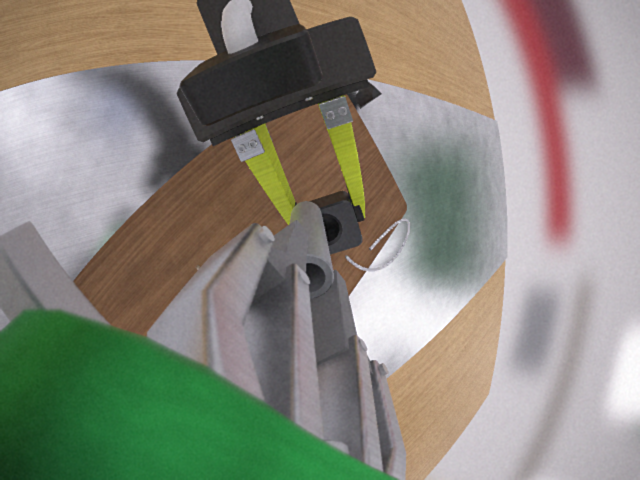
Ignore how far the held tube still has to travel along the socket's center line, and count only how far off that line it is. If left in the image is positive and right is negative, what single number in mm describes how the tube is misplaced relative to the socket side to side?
+13.9 mm
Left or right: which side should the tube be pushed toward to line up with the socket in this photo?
right
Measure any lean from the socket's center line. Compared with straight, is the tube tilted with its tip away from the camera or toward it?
It's tilted with its tip away from the camera.
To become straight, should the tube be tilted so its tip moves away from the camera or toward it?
It should be tilted so its tip moves toward the camera.
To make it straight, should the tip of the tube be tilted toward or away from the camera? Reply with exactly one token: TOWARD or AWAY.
TOWARD
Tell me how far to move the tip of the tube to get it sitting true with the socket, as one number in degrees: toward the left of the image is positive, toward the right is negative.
-5°
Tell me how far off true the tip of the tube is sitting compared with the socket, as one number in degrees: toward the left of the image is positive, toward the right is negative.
5°
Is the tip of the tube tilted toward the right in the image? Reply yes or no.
no
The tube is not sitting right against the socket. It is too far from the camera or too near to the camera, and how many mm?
Too near to the camera, by 13.0 mm.
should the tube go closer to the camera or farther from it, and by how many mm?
farther from the camera, 13.0 mm
